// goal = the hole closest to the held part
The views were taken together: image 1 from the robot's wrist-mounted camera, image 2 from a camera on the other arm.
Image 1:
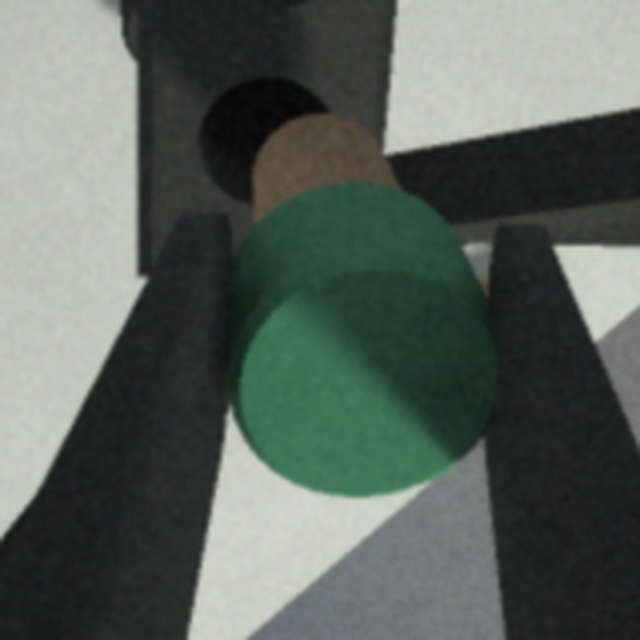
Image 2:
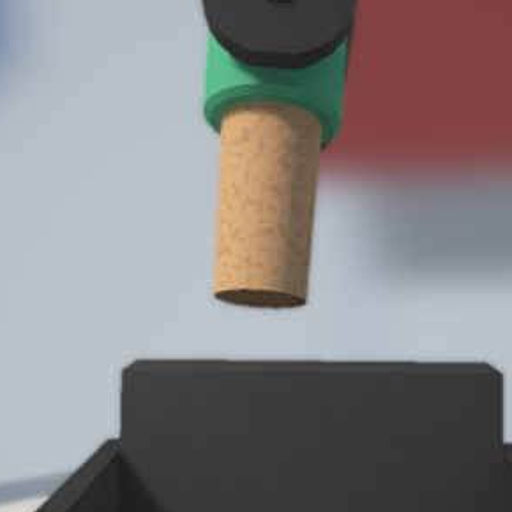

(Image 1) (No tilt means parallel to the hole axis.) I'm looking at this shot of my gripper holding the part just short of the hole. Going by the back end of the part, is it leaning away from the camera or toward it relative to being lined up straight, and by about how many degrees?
Toward the camera, 3°
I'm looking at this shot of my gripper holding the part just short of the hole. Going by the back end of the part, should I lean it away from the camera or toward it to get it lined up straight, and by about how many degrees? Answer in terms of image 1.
Away from the camera, 3°
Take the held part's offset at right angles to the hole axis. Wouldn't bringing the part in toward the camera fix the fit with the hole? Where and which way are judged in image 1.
Yes
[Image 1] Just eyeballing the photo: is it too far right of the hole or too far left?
It's too far right.
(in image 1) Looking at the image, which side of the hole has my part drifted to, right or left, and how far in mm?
Right, 5.3 mm
